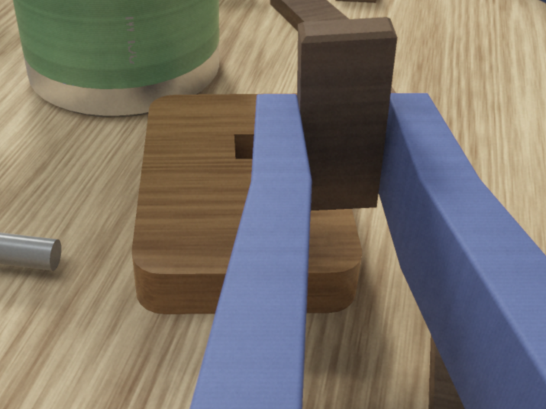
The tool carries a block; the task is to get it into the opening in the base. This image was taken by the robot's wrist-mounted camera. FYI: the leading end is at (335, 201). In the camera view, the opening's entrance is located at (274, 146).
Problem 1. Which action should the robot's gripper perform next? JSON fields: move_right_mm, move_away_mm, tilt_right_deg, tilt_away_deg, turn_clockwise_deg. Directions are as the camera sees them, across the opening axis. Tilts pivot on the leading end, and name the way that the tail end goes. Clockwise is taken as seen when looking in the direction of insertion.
{"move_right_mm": -14.5, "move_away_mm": 30.8, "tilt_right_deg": 3, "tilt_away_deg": 5, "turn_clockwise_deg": -1}
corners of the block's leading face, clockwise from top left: (300, 195), (367, 192), (371, 207), (302, 211)
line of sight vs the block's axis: 45°
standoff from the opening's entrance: 10 mm
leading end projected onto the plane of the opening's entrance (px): (330, 236)
